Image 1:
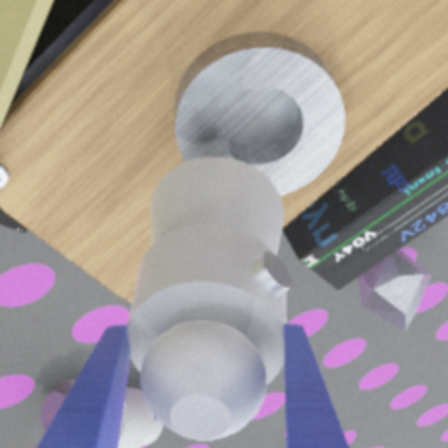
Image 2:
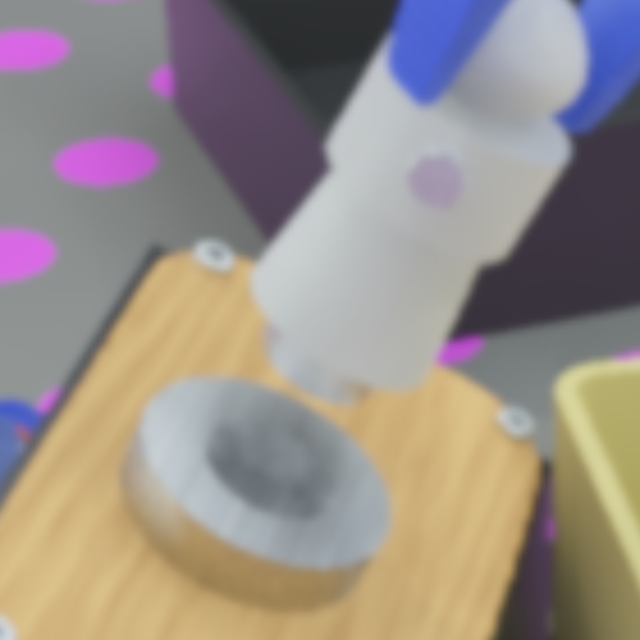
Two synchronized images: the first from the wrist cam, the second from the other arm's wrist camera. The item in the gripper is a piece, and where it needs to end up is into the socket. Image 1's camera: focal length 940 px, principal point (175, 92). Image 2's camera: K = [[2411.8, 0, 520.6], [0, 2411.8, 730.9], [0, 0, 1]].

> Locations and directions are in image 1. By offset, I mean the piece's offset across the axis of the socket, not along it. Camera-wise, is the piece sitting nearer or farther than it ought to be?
farther
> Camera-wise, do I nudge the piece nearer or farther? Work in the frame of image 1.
nearer
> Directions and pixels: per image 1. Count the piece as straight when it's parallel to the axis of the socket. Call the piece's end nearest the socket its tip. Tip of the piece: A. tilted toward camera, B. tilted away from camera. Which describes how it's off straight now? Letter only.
A
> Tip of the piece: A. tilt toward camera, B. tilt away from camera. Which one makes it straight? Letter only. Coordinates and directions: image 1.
B
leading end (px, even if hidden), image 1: (218, 192)
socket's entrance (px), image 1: (260, 126)
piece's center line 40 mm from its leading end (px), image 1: (204, 368)
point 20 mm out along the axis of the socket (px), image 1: (274, 187)
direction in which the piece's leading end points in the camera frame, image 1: [0.08, -0.48, 0.87]
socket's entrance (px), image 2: (269, 469)
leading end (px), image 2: (314, 367)
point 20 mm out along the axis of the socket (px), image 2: (346, 330)
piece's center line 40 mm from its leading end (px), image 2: (500, 62)
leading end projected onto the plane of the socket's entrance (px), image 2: (290, 411)
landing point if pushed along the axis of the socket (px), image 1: (215, 172)
